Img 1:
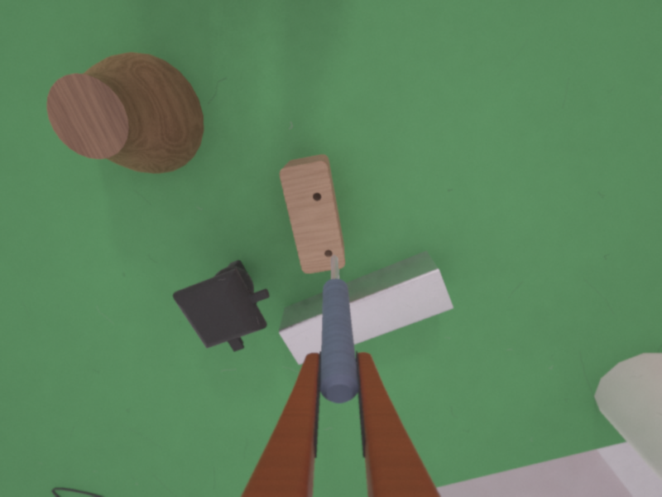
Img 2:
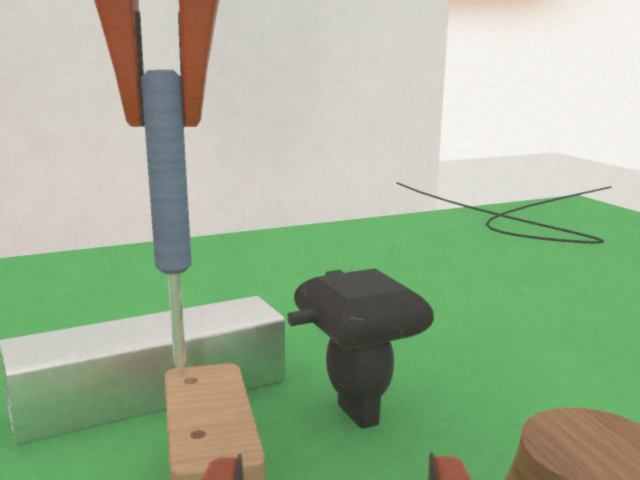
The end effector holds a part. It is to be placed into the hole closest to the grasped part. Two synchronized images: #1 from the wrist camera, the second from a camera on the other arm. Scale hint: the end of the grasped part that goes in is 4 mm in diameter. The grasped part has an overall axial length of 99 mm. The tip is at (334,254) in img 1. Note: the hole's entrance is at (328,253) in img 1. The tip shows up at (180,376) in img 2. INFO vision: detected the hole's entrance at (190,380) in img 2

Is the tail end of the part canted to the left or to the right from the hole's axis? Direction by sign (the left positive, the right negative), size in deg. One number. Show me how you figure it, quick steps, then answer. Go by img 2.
Tip at (180,376)
50 mm back along its center line: (171,231)
If it were straight, that would be at (174,232)
The difference has a component of 2.7 px to the left
At about 3.27 px/mm, that's 2.7 / 3.27 = 0.8 mm
Its tail end leans asin(0.8 / 50) = 1° that way, so its tip points to the right
Answer: 1
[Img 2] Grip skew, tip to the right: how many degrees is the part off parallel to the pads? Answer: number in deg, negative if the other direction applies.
1
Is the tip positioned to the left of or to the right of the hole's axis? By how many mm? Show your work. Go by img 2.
Tip at (180,376), hole at (190,380)
Gap along the axis ≈ 1.5 mm
Pushed straight in, it lands at (181,380)
Its miss has a component of 9.8 px to the left
Scale that way ≈ 3.06 px/mm
Offset = 9.8 / 3.06 = 3.2 mm
Answer: left, 3.2 mm
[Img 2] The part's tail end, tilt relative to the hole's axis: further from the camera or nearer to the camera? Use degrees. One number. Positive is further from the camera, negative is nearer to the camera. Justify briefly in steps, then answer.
Tip at (180,376)
50 mm back along its center line: (171,231)
If it were straight, that would be at (174,232)
The difference has a component of 0.8 px further from the camera
At about 0.87 px/mm, that's 0.8 / 0.87 = 0.9 mm
Its tail end leans asin(0.9 / 50) = 1° that way, so its tip points nearer to the camera
Answer: 1
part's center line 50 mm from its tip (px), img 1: (336,302)
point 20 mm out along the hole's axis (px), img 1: (327,268)
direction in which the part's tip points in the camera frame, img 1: [-0.01, -0.39, 0.92]
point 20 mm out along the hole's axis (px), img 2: (188,325)
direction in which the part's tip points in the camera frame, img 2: [0.01, 0.96, 0.27]
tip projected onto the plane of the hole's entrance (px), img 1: (334,253)
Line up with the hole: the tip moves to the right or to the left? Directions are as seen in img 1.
left
